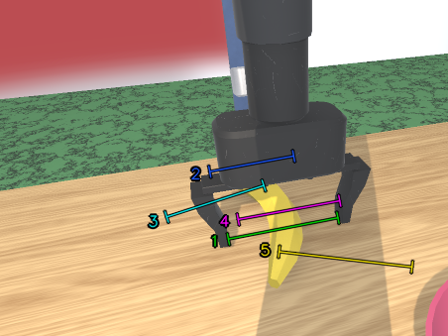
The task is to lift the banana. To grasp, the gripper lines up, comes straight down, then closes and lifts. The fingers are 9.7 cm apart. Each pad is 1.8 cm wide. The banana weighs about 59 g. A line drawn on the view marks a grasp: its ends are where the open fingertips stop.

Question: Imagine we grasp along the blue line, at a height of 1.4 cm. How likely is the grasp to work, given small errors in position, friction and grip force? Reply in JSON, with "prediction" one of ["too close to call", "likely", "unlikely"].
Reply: {"prediction": "unlikely"}
